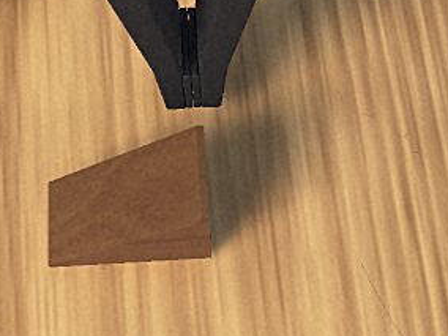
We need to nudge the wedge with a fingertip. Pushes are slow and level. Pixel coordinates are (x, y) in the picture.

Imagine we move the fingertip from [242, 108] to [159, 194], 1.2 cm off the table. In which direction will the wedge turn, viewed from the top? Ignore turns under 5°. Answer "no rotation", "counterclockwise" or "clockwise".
clockwise
